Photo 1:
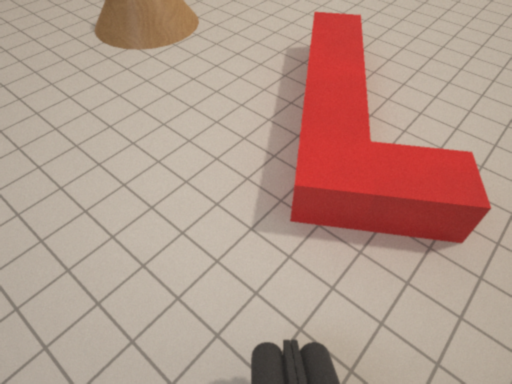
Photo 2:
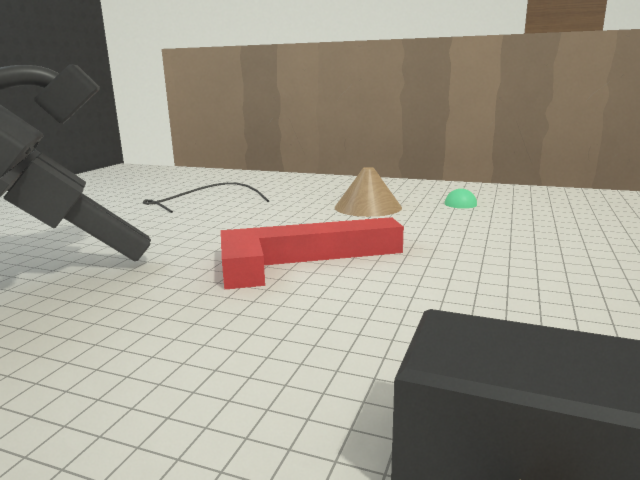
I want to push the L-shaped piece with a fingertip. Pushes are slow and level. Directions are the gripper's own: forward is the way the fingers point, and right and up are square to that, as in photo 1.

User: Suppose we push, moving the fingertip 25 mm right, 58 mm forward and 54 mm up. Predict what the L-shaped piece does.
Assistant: It slides along with almost no turn.
